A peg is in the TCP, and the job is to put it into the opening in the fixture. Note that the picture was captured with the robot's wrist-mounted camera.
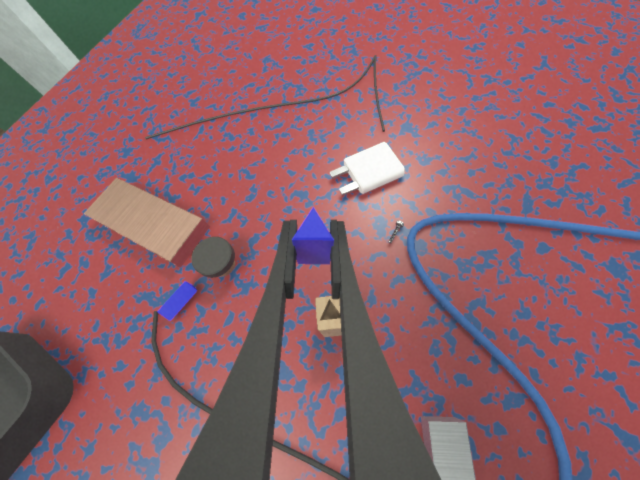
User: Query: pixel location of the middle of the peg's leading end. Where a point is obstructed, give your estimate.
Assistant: (313, 255)
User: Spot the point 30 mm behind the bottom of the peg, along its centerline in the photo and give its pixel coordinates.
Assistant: (313, 230)
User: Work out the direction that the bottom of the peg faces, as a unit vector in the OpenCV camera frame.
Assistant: [-0.01, 0.32, 0.95]
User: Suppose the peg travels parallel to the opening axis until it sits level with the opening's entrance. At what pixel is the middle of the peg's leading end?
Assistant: (329, 300)
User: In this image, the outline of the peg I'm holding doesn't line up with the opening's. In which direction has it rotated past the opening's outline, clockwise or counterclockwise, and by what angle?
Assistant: Clockwise, 5°.
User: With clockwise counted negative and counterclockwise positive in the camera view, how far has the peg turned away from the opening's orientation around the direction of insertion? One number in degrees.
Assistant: -5°
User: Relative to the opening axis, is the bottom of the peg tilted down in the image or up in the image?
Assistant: up
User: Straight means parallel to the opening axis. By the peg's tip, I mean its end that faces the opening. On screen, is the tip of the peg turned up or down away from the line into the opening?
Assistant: up
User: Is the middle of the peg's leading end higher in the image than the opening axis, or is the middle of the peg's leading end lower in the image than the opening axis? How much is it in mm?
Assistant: higher, 8 mm
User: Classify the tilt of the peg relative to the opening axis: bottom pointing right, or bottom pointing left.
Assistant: left
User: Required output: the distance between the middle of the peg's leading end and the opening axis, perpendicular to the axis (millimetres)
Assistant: 8 mm
